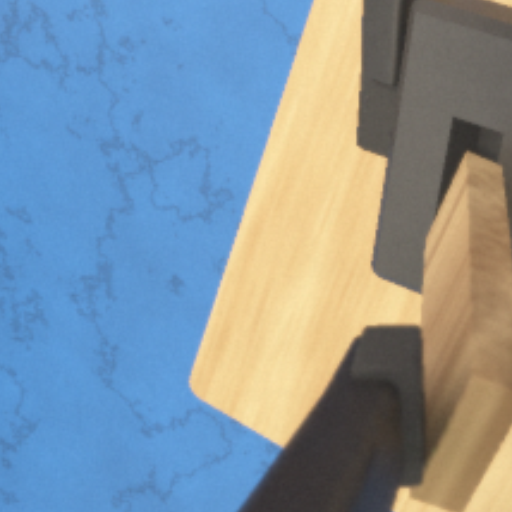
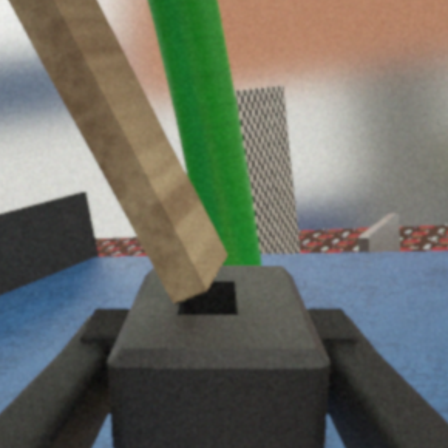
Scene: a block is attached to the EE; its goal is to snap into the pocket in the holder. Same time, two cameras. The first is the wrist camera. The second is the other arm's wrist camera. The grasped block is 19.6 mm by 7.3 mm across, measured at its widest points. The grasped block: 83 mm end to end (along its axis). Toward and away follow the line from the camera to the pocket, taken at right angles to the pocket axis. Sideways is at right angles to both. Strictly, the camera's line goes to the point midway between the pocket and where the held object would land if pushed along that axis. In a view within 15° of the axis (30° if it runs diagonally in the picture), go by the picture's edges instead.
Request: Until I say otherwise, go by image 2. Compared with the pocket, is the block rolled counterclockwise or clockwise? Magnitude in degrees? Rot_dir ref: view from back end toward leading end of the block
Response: Clockwise, 13°
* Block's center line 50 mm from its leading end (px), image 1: (465, 324)
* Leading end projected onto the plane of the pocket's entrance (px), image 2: (202, 292)
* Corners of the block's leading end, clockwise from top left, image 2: (198, 269), (228, 256), (207, 291), (174, 305)
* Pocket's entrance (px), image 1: (466, 182)
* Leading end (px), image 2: (202, 279)
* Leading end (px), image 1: (463, 202)
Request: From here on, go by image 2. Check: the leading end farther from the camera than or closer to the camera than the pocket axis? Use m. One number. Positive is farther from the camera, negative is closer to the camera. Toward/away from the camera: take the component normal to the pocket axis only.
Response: +0.003
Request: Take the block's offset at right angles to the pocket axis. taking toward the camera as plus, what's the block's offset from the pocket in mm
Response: -3 mm
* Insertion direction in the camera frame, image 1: [0.44, -0.37, 0.82]
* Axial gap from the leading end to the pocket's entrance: 0.003 m
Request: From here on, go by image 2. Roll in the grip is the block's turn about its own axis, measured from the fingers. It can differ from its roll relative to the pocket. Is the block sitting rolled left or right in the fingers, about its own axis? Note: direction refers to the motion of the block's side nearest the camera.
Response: Left
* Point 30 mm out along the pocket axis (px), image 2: (207, 137)
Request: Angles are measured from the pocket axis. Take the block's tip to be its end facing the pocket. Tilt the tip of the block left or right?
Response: Left
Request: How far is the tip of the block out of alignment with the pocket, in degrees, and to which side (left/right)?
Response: 27 degrees, right
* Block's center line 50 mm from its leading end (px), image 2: (75, 37)
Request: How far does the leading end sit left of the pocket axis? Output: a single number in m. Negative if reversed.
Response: +0.001
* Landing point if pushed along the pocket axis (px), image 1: (469, 199)
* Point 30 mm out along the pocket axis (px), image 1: (390, 224)
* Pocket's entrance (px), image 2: (208, 296)
